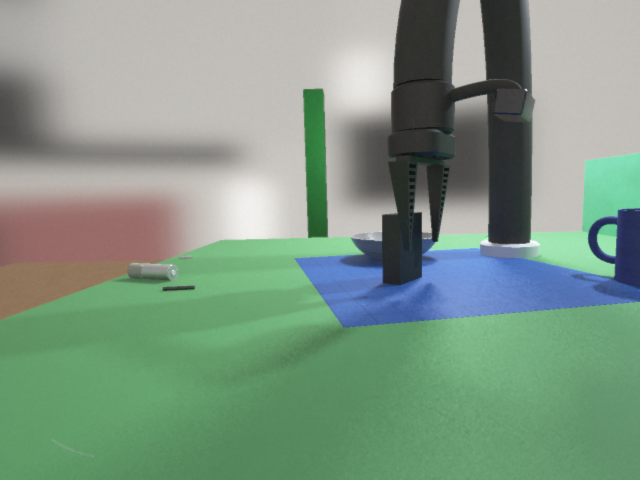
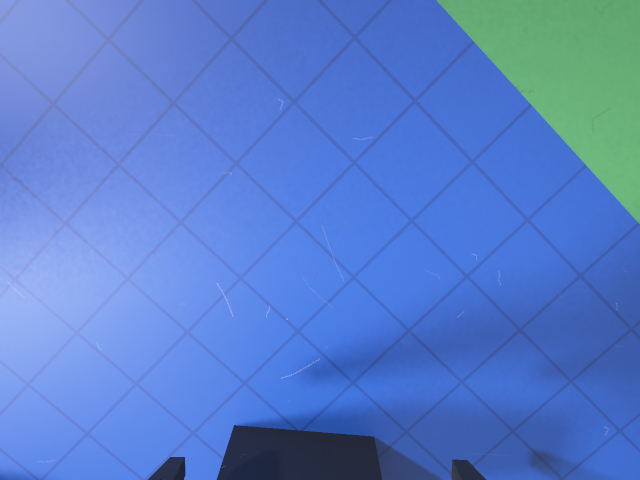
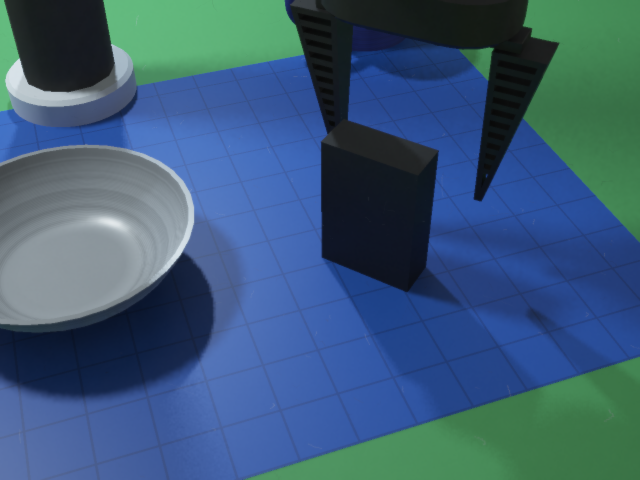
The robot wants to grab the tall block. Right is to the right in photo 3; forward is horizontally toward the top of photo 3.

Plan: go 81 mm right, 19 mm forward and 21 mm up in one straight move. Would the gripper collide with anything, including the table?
No.
